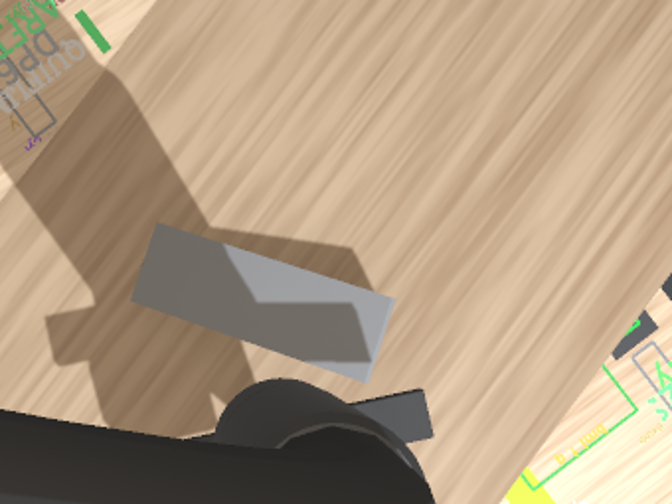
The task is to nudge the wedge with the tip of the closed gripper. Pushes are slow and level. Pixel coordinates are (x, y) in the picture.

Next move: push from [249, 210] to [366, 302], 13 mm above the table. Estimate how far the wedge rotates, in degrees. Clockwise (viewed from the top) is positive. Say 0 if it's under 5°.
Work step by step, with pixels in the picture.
In the picture, it goes mostly right.
The center of mass is at [288, 310].
The push's line passes above the center of mass.
Pushing right, above the center of mass, turns it clockwise.
Answer: 11
